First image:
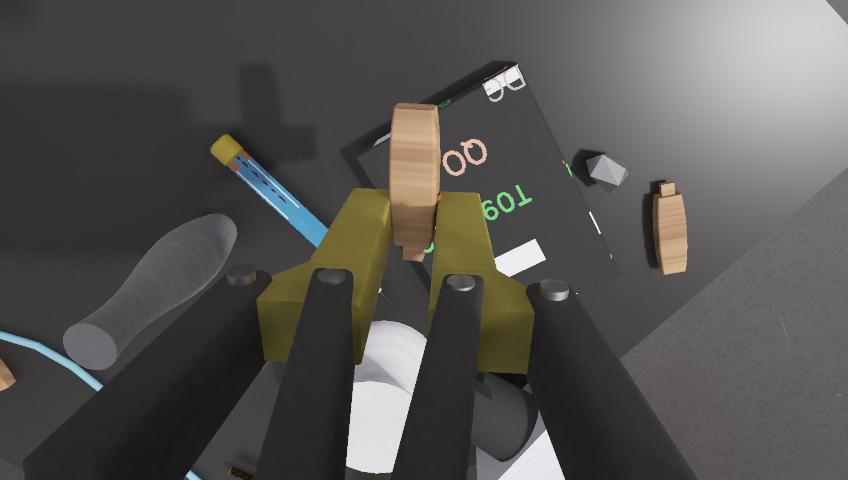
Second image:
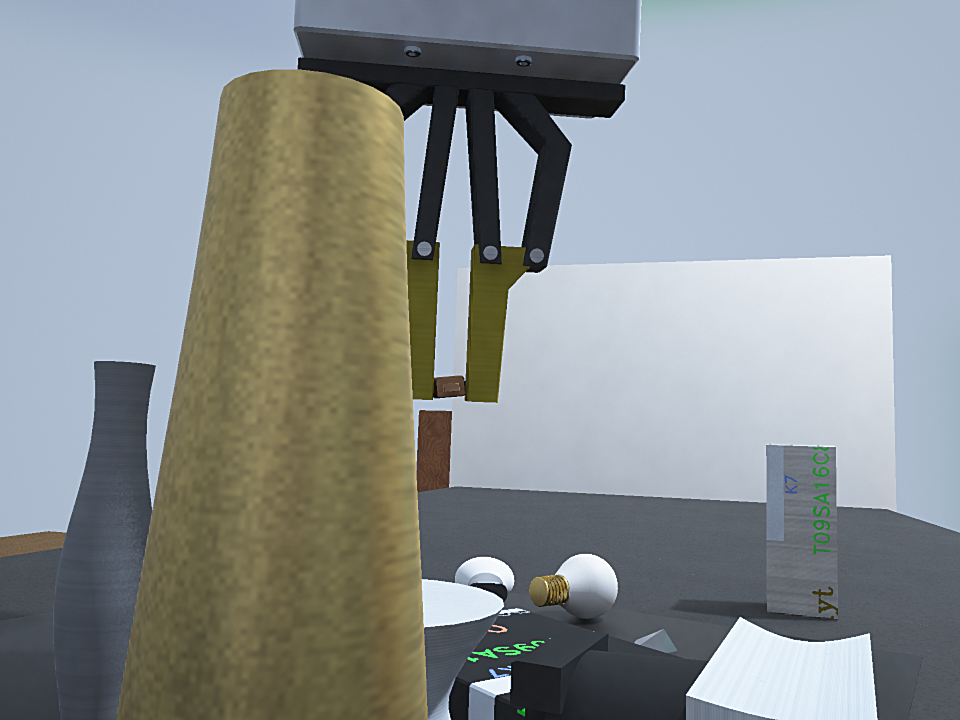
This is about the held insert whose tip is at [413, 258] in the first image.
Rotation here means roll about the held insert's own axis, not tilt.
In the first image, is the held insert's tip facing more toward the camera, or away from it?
away
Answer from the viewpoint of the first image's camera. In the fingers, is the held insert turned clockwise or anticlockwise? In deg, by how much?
clockwise, 7 degrees
